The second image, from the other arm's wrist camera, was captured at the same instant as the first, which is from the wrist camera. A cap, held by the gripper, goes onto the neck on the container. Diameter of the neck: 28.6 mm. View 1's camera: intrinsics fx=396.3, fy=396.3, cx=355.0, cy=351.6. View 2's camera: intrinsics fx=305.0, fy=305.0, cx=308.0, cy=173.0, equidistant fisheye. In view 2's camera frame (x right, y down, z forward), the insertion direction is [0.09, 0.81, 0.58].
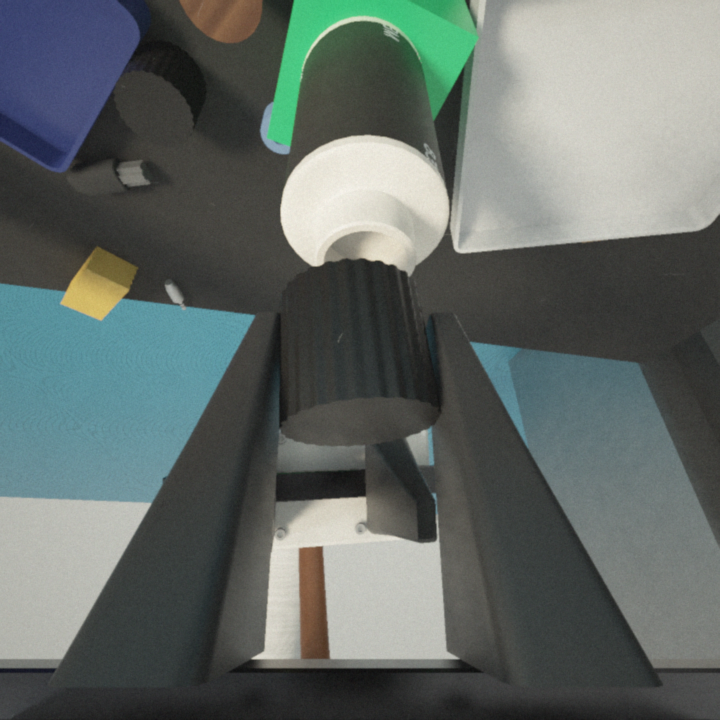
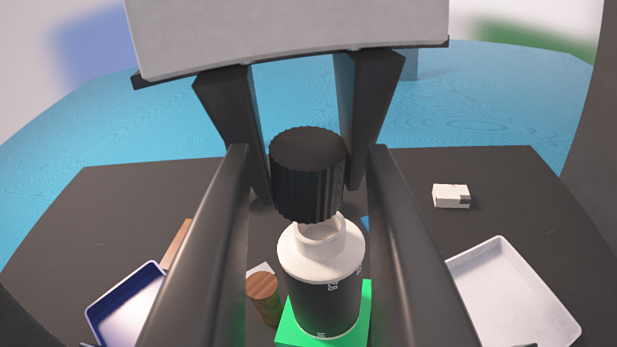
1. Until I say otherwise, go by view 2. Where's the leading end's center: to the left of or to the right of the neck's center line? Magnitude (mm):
4.5 mm left
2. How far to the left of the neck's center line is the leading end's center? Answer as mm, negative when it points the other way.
4.5
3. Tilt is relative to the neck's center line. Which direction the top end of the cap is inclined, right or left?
It is inclined to the right.
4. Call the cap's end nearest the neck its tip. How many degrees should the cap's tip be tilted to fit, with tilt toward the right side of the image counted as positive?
5°
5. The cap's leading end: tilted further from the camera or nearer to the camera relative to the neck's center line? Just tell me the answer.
Further
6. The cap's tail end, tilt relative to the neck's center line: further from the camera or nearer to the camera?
Nearer
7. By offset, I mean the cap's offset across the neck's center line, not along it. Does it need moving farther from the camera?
No.
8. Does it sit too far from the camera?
Yes.
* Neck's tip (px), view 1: (365, 263)
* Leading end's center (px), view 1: (349, 303)
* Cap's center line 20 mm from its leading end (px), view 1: (356, 376)
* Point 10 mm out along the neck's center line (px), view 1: (365, 291)
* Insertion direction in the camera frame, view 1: [0.00, -0.85, 0.53]
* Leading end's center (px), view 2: (307, 198)
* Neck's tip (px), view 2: (319, 224)
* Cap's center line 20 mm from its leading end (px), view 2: (308, 167)
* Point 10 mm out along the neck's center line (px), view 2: (317, 210)
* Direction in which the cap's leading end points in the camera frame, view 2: [-0.01, 0.76, 0.64]
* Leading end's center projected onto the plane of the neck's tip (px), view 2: (310, 221)
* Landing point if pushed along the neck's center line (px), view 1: (350, 256)
